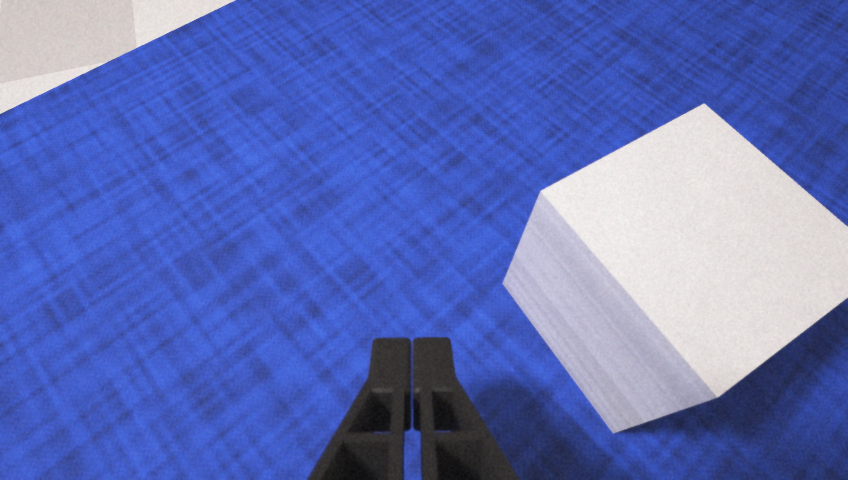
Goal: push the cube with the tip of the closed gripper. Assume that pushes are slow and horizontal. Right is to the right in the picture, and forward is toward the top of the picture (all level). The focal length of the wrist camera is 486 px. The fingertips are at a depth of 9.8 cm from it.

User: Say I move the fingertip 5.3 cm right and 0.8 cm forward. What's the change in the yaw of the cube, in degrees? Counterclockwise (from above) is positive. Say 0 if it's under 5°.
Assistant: 21
